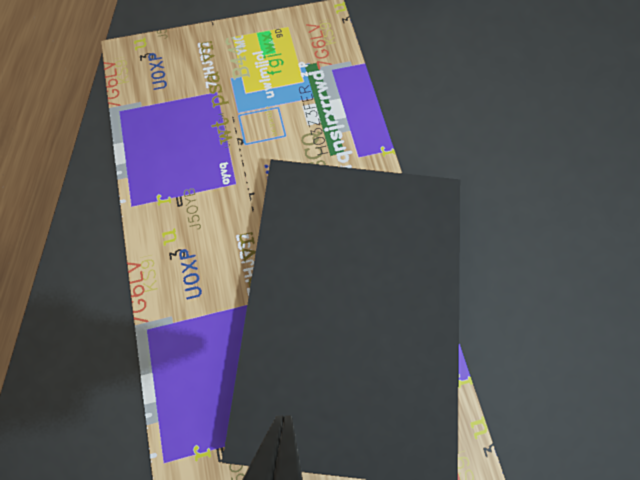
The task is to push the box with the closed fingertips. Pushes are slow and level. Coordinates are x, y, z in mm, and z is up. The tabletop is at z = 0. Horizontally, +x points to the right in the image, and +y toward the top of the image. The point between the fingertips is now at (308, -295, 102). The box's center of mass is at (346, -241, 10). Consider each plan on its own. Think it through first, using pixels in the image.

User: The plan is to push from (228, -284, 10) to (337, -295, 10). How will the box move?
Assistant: Center of mass: (352, 308)
Path: (166, 376) to (340, 396)
Looking along the push, its line passes 55 mm right of the center of mass.
Pushing on the right turns it counterclockwise.
Answer: It slides, and turns counterclockwise by about 25° (seen from above).

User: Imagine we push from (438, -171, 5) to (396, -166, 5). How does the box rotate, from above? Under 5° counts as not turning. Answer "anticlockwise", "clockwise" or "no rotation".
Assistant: Center of mass: (352, 308)
Path: (474, 213) to (416, 206)
Looking along the push, its line passes 79 mm right of the center of mass.
Pushing on the right turns it counterclockwise.
Answer: anticlockwise

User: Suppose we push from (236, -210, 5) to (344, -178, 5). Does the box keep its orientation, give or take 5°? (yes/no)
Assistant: Center of mass: (352, 308)
Path: (192, 264) to (347, 221)
Looking along the push, its line passes 60 mm left of the center of mass.
Pushing on the left turns it clockwise.
Answer: no
